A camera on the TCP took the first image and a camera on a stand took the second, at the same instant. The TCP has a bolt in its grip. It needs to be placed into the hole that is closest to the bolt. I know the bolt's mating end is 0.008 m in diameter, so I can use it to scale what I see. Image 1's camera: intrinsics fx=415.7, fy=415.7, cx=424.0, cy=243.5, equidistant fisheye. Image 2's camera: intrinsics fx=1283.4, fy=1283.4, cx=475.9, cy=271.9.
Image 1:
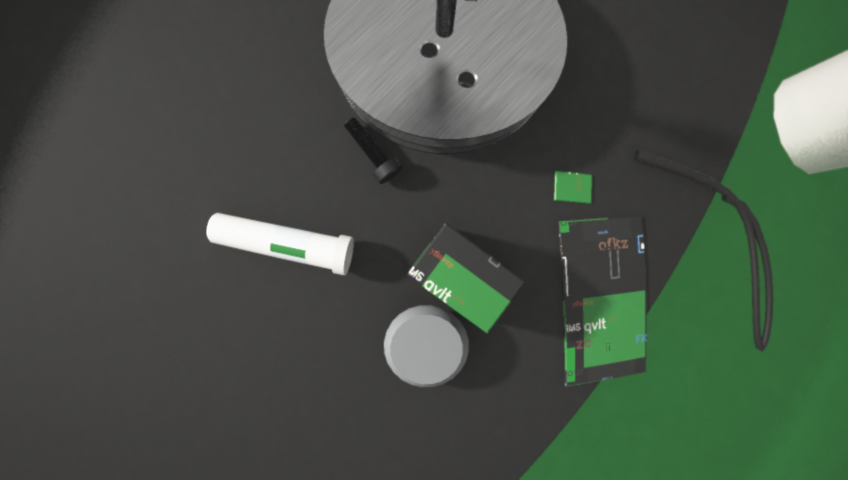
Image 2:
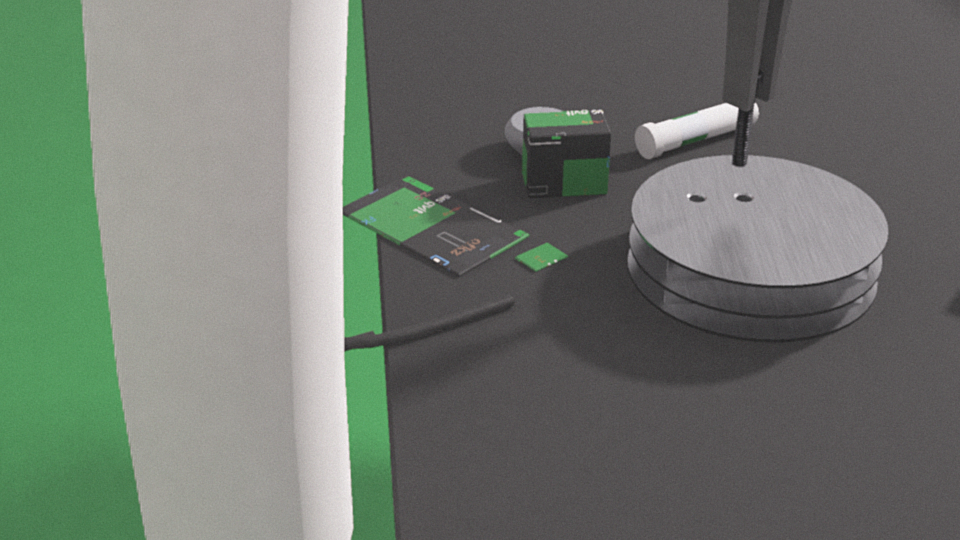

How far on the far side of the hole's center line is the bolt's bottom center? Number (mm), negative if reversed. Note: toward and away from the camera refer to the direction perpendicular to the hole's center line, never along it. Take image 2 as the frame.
-4
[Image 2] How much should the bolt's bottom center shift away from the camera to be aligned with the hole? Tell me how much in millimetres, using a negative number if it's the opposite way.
4
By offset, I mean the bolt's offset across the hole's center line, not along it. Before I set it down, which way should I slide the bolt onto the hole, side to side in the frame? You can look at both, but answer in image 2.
Right
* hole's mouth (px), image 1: [429, 49]
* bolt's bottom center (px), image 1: [444, 30]
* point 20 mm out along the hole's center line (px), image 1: [429, 29]
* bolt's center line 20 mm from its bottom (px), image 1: [446, 7]
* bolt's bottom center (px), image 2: [739, 164]
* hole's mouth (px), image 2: [744, 197]
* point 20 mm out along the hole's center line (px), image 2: [748, 162]
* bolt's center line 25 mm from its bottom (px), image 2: [744, 118]
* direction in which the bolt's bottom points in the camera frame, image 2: [0.00, 0.83, 0.55]
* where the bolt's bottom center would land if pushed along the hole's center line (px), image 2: [734, 200]
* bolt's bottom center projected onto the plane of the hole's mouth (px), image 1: [442, 51]
